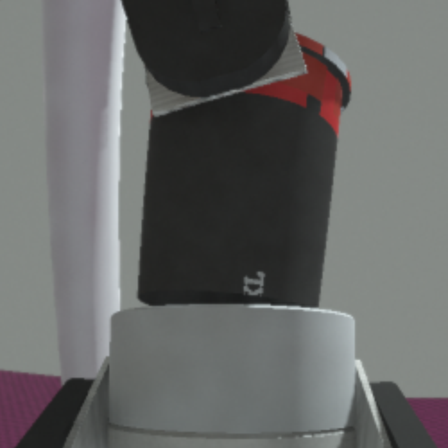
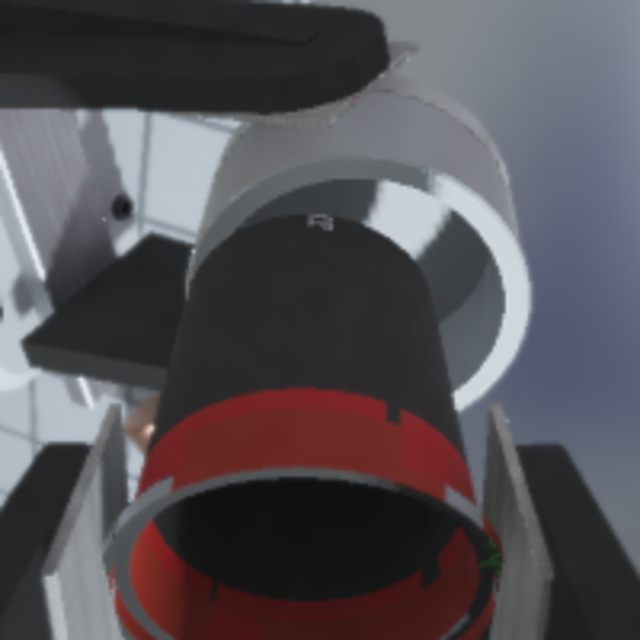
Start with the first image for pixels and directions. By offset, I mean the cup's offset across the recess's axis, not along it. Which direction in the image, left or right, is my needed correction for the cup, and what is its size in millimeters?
Right, 0.9 mm
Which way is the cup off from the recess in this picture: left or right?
left
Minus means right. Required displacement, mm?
-0.9 mm
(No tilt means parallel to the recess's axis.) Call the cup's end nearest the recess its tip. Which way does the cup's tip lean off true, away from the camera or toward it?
Toward
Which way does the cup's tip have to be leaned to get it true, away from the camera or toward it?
Away
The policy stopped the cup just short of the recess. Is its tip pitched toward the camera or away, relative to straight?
Its tip is pitched toward the camera.
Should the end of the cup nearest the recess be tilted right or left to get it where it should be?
right
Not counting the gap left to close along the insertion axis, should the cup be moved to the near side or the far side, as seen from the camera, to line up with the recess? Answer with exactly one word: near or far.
far
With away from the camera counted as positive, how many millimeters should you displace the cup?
5.3 mm
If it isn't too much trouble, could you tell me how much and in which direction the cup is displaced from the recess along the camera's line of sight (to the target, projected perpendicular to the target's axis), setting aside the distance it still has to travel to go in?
5.3 mm toward the camera
